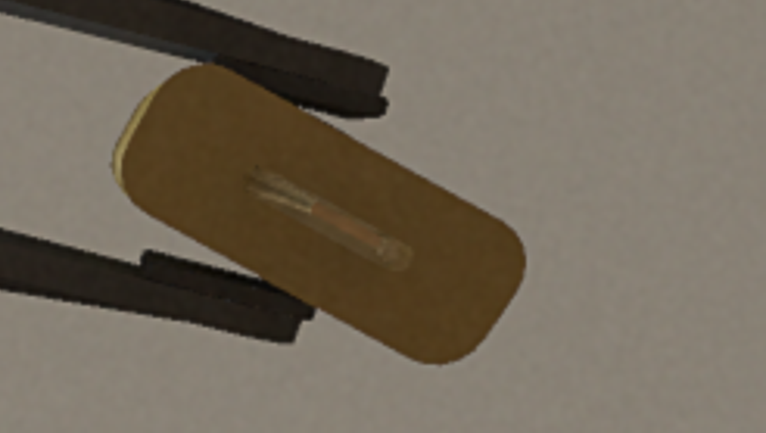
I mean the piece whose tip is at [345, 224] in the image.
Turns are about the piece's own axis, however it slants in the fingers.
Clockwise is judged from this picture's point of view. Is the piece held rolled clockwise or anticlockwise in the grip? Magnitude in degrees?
clockwise, 14°
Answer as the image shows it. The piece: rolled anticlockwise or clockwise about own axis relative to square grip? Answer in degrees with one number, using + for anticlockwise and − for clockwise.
-14
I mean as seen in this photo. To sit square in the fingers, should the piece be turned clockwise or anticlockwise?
anticlockwise
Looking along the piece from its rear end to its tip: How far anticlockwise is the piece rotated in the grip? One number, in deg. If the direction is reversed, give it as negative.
+14
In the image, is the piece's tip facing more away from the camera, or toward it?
toward
